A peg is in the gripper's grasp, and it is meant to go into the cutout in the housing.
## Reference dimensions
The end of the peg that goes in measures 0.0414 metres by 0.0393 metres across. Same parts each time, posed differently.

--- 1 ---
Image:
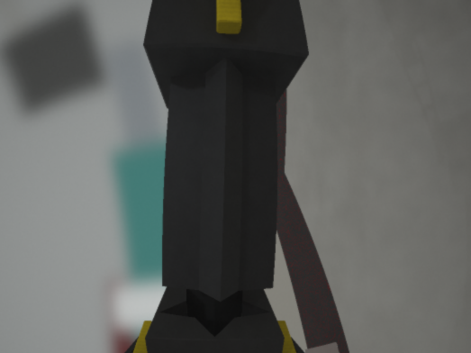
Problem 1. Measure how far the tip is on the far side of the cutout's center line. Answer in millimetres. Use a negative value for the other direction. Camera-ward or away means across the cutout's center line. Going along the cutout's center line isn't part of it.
3
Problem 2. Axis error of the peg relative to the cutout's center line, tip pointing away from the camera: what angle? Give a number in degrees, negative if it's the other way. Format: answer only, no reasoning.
-8
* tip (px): (217, 283)

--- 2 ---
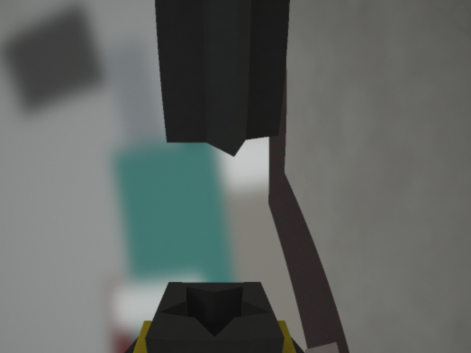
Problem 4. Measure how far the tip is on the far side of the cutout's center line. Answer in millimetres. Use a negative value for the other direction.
7
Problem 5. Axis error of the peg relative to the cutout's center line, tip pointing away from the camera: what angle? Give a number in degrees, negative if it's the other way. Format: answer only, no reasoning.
33
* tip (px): (221, 130)

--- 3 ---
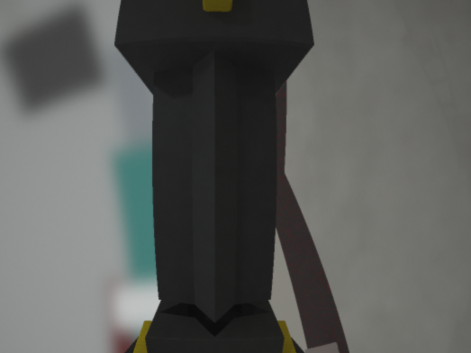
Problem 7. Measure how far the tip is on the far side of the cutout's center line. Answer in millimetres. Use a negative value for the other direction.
0
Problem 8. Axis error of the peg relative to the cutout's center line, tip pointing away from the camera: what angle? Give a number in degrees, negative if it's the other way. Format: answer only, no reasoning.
0
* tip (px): (214, 293)

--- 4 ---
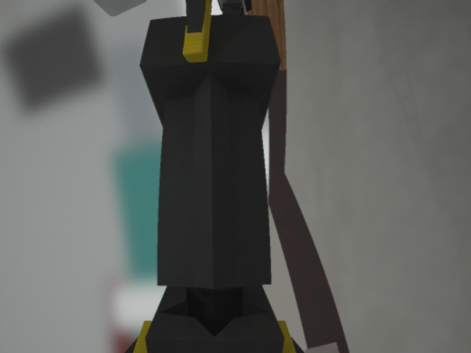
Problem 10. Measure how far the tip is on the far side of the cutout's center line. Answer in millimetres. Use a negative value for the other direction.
0
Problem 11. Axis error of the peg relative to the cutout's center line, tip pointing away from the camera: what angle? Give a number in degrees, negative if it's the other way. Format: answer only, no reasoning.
-21
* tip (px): (214, 285)
